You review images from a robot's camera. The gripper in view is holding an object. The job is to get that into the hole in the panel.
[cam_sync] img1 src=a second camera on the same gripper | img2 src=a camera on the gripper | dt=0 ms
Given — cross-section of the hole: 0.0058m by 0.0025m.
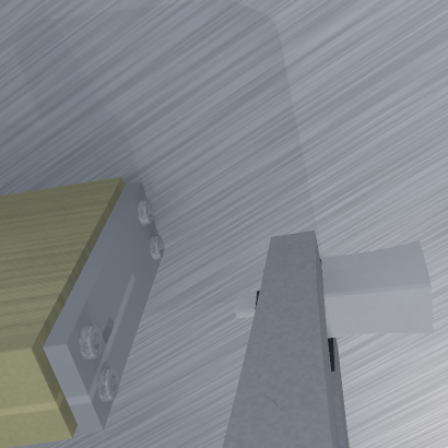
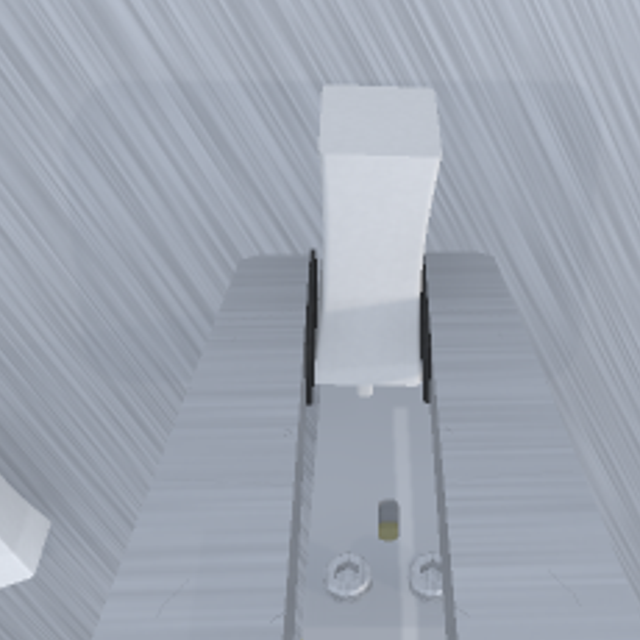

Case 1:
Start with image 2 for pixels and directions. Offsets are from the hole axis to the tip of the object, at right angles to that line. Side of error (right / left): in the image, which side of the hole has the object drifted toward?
Left

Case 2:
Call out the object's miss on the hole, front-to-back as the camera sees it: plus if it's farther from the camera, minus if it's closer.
-2.0 mm

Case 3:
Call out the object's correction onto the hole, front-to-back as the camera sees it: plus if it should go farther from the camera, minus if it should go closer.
+2.0 mm

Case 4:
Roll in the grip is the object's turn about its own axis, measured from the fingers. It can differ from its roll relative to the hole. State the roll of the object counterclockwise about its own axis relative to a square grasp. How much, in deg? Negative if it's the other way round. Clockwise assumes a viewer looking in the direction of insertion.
0
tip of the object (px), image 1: x=237, y=305
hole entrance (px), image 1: x=108, y=329
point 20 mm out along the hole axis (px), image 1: x=216, y=313
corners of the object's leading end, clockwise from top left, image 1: x=237, y=291, x=239, y=299, x=236, y=319, x=234, y=311
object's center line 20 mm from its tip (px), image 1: x=350, y=293
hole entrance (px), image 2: x=388, y=519
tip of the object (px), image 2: x=364, y=379
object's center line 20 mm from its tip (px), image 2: x=372, y=230
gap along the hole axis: 24.5 mm
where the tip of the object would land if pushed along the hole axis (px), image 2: x=365, y=534
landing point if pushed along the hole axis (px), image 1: x=100, y=325
